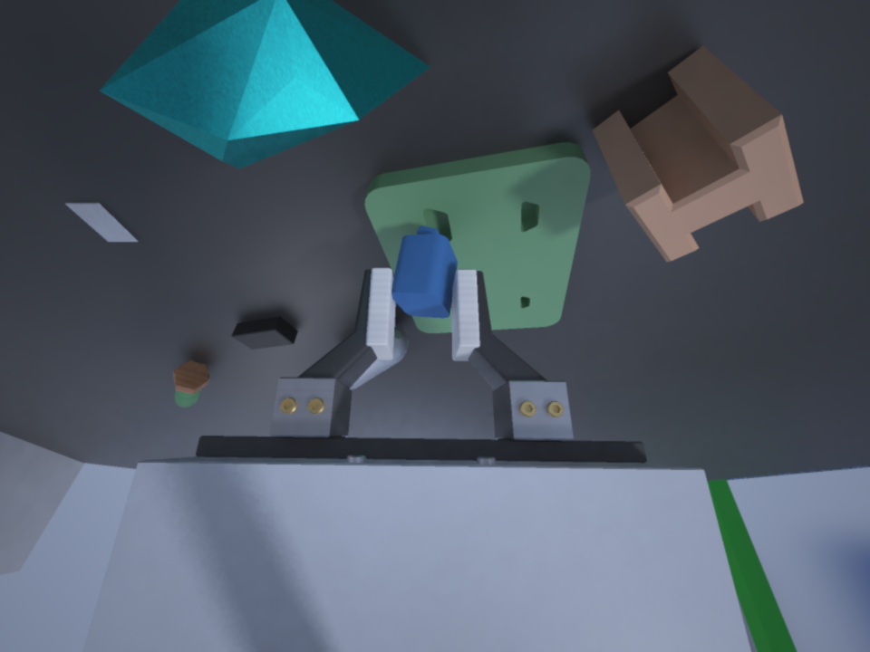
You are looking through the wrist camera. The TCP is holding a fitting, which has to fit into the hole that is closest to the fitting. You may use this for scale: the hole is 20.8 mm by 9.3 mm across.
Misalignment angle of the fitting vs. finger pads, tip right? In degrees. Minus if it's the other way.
+9
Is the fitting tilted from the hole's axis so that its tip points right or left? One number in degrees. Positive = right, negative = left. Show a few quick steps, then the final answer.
Tip at [433, 236]
20 mm back along its center line: [425, 282]
If it were straight, that would be at [430, 274]
The difference has a component of 5.2 px left
At about 2.68 px/mm, that's 5.2 / 2.68 = 1.9 mm
Its back end leans asin(1.9 / 20) = 5° that way, so its tip points right
Answer: +5
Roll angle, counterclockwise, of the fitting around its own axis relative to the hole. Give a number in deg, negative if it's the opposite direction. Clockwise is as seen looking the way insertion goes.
+3
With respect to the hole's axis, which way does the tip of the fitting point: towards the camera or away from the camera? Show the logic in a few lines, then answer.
If it were straight, the fitting would be seen about 42° from end-on
It's seen about 58° from end-on
Its back end leans 58 - 42 = 16° away from the camera, so its tip points towards the camera
Answer: towards
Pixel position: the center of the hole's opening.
[438, 228]
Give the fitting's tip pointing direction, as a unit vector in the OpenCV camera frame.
[0.17, -0.94, 0.31]
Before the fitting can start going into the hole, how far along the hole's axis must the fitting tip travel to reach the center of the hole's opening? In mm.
5.1 mm
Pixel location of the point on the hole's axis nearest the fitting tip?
[438, 237]
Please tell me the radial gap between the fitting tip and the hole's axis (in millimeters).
1.9 mm
